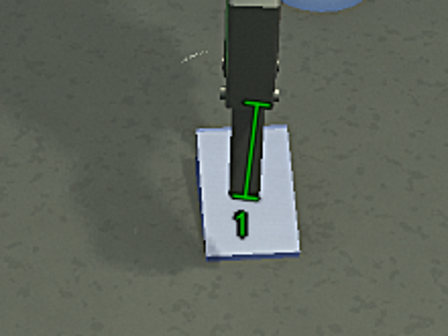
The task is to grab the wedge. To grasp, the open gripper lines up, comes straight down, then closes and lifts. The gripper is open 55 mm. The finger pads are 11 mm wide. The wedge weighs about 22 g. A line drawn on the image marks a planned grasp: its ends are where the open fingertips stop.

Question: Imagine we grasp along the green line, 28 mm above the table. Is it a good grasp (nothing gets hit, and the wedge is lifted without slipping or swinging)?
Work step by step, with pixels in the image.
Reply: Open fingertips: [245, 197] and [257, 103]
Way in: clear.
Between the pads: nothing. They close 4 mm short of it.
Answer: No.
